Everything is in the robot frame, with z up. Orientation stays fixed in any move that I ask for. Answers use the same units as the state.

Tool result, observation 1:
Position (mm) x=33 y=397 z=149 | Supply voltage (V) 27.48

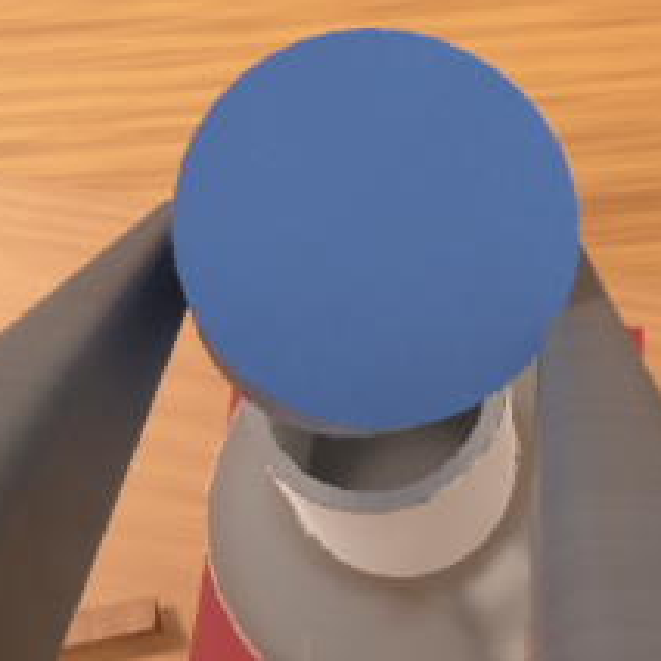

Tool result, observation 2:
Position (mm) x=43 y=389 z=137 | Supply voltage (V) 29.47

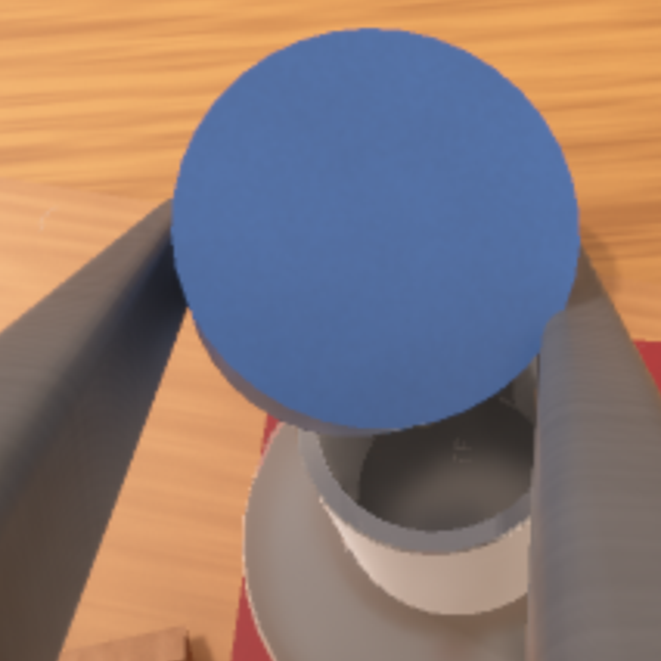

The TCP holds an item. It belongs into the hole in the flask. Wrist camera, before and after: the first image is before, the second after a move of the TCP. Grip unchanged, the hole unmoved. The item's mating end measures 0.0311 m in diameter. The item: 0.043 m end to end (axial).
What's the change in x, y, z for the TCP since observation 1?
x=10 y=-8 z=-12
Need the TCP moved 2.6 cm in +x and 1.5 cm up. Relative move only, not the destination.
x=26 y=0 z=15
